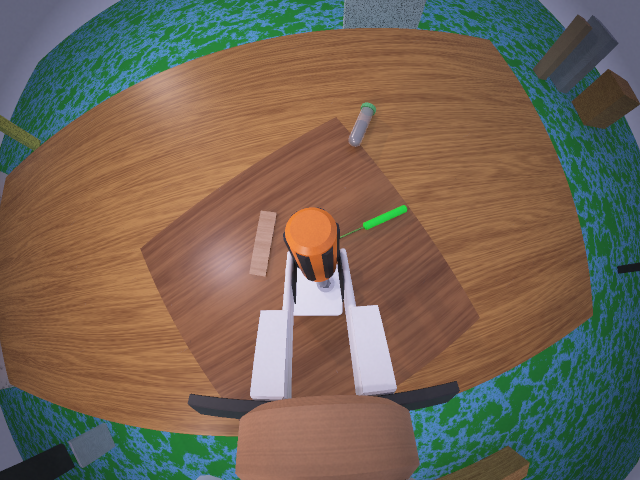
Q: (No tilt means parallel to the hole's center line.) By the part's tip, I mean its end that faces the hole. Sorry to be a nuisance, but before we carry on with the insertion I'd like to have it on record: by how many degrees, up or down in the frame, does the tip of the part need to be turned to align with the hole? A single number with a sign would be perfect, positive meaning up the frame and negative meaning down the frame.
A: +12°

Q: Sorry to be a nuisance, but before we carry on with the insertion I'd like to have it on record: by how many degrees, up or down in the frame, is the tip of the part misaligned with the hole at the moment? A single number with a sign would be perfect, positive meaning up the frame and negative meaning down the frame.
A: -12°

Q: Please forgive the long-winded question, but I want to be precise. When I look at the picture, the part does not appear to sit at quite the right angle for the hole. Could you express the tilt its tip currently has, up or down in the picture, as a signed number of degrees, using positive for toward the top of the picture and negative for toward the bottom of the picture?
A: -12°

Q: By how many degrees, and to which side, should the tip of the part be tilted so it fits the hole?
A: 3° to the left

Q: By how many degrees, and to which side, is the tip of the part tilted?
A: 3° to the right

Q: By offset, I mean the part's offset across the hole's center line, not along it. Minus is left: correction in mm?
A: 3.1 mm

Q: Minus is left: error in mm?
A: -3.1 mm

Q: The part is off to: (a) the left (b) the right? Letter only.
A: a
